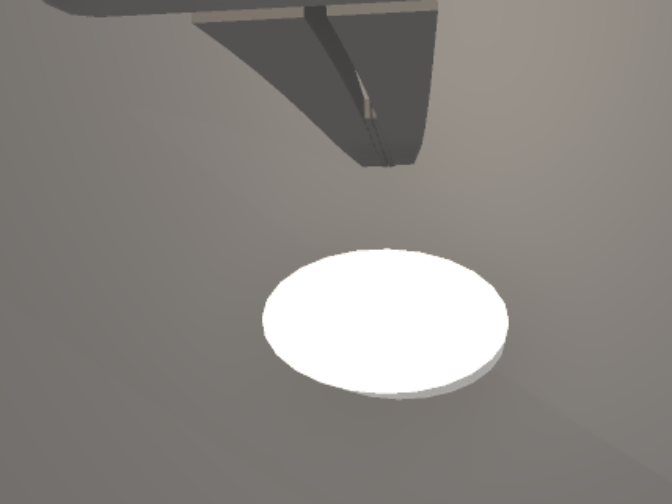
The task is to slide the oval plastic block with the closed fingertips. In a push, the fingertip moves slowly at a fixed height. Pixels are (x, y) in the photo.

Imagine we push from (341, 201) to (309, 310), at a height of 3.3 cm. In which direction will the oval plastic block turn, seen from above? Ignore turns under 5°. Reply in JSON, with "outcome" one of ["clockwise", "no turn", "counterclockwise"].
{"outcome": "counterclockwise"}
